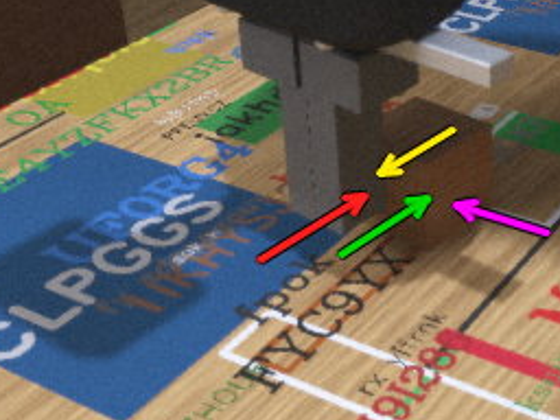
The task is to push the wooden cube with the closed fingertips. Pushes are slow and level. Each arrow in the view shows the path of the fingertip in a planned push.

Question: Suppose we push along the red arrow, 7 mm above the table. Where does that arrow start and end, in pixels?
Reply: From (260, 259) to (364, 196)

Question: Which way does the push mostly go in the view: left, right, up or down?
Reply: right

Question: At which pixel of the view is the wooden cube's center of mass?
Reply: (422, 171)

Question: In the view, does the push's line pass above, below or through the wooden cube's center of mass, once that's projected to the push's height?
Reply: Above it

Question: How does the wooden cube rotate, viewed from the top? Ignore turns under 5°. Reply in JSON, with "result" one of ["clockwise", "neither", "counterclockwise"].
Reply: {"result": "clockwise"}
